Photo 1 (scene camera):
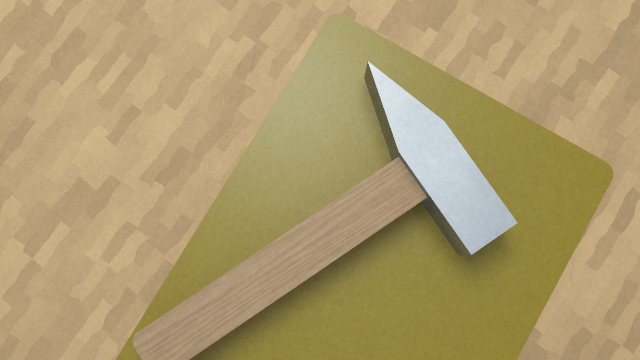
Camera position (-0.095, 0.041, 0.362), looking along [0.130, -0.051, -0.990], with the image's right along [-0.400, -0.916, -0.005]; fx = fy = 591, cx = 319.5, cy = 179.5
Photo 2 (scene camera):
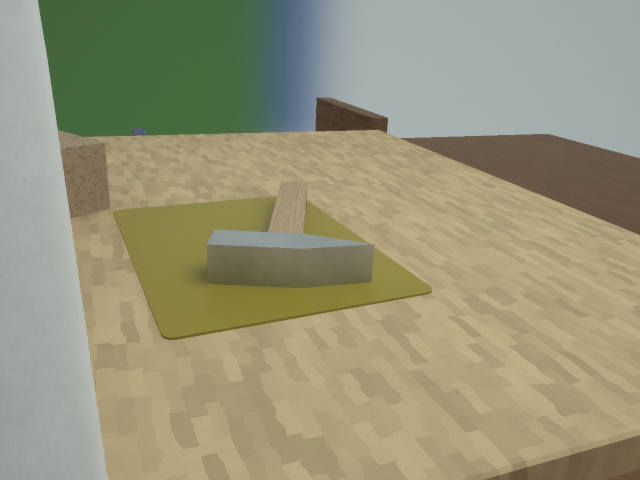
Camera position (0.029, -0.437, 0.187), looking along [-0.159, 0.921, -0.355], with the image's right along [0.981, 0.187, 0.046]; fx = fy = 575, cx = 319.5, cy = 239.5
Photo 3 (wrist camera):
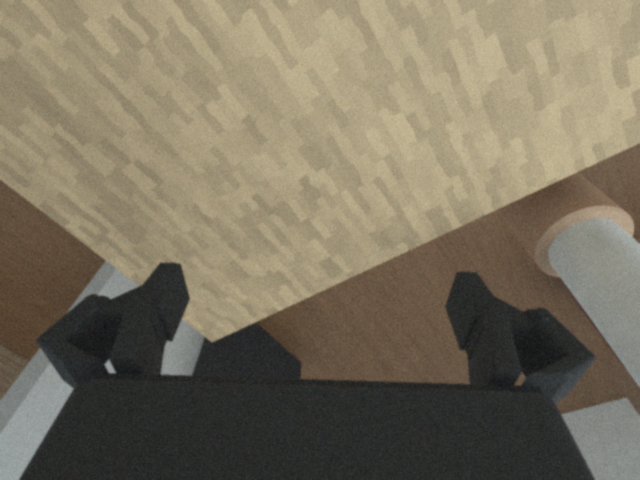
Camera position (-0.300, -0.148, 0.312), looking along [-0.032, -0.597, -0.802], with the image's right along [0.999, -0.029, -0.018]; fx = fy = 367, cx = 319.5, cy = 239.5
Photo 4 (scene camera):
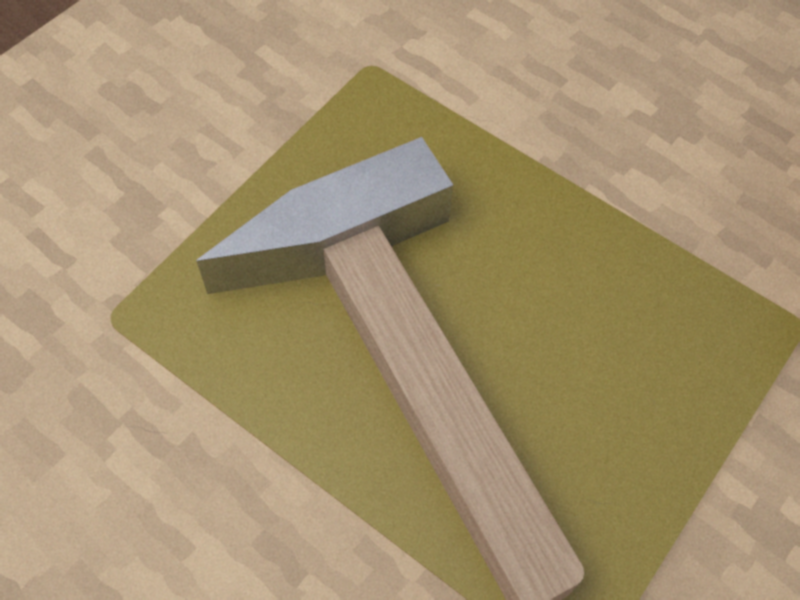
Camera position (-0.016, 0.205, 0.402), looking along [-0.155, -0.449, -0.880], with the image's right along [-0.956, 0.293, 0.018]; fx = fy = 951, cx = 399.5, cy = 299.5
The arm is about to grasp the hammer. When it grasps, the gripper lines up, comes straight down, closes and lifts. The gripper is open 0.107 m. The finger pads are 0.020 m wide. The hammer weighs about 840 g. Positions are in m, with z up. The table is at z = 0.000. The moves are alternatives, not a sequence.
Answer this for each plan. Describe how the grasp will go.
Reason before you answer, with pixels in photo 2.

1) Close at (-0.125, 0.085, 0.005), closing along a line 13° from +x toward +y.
Open fingertips: (203, 212) and (311, 216)
Their height above the table: 0.005 m
Way in: clear.
The fingers overlap it by 0.019 m from their tips.
Width at the pads: 0.032 m
Once gripped, the pads press on it about 10° from head-on.
Weight: about 840 g
Center of mass: (277, 254), 0.127 m horizontally from the middle of where it's gripped
That's more twist than the pads can resist.
Answer: It swings in the fingers, since they grip too far from its center of mass.

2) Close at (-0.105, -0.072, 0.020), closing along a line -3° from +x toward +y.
Open fingertips: (155, 253) and (293, 273)
Their height above the table: 0.020 m
Way in: clear.
The fingers overlap it by 0.011 m from their tips.
They meet a corner or a slope.
That's too steep for friction to hold.
Answer: It slips out as the fingers close.
